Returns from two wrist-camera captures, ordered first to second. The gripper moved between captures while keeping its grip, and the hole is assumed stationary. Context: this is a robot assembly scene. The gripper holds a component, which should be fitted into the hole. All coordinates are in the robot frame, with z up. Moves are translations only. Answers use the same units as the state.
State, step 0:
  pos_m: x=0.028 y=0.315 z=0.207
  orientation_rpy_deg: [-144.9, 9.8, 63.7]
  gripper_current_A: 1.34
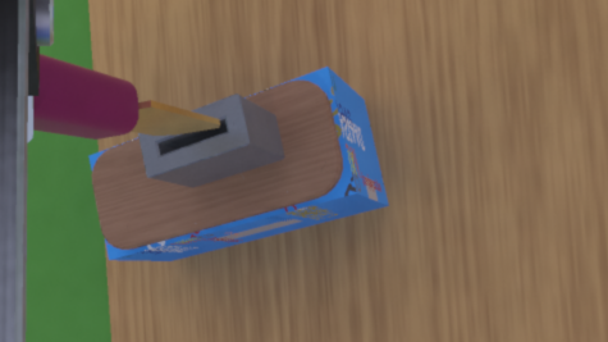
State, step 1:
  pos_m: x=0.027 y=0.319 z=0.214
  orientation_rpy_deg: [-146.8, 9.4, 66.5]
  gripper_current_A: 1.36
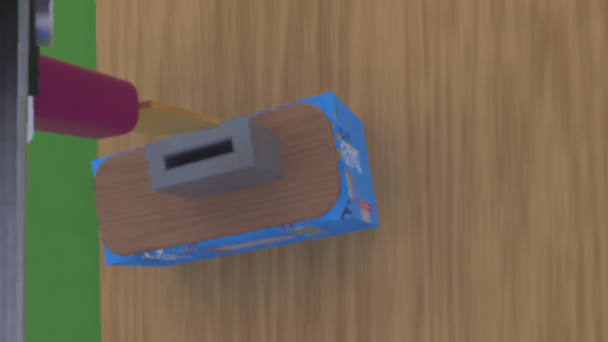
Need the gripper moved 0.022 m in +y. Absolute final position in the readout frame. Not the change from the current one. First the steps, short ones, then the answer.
Now at x=0.027 y=0.319 z=0.214
Move by x=0.000 y=0.022 z=0.000
x: 0.027 + 0.000 = 0.027
y: 0.319 + 0.022 = 0.341
z: 0.214 + 0.000 = 0.214
Answer: x=0.027 y=0.341 z=0.214
